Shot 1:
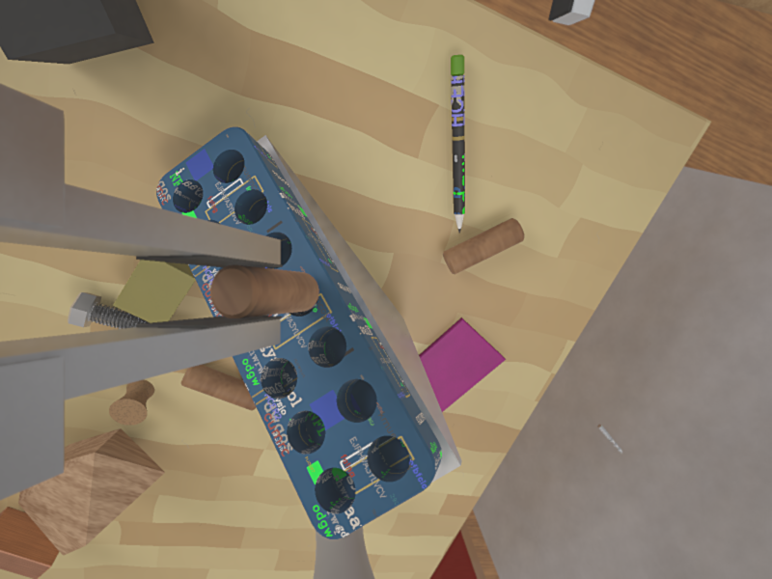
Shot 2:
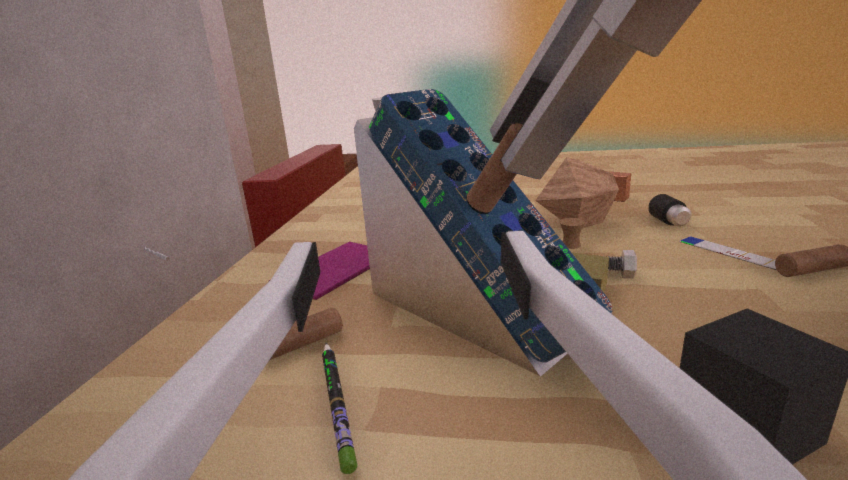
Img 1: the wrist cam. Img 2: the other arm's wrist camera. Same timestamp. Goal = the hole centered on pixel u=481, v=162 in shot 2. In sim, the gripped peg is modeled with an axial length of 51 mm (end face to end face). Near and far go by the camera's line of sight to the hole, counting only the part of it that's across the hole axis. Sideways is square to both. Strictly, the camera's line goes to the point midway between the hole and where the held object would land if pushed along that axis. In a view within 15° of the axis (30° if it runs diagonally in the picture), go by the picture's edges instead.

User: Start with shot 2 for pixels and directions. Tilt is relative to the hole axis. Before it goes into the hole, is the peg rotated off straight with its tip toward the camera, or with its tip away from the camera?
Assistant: It's rotated with its tip toward the camera.
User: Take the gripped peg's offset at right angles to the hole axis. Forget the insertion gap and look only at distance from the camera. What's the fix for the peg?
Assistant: Move it away from the camera.
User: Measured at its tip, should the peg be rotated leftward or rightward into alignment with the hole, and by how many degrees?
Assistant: Leftward, 6°
